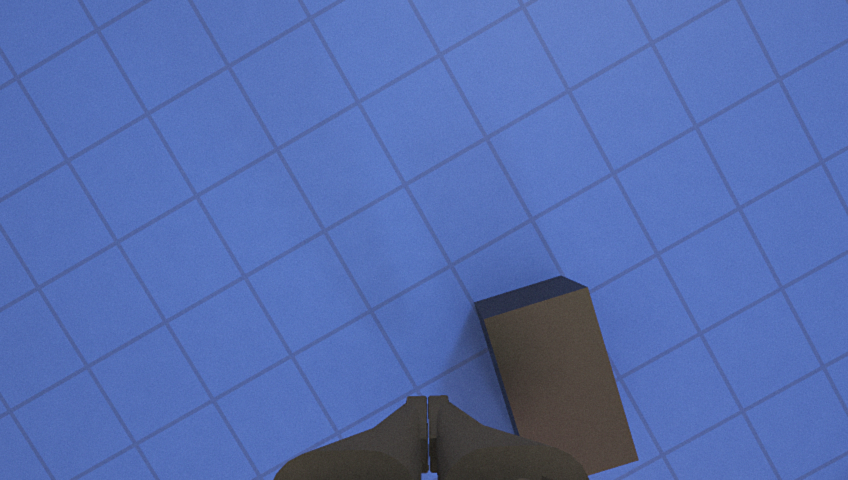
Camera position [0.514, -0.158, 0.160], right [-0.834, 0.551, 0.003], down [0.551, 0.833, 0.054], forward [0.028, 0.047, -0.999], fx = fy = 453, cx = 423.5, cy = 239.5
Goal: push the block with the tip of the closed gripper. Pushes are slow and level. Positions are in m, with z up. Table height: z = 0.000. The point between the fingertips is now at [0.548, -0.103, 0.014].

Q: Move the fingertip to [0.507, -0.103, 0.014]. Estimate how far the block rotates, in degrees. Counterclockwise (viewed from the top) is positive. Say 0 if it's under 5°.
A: -34

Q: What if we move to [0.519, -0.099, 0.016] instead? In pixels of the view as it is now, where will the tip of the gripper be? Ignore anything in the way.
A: [509, 378]
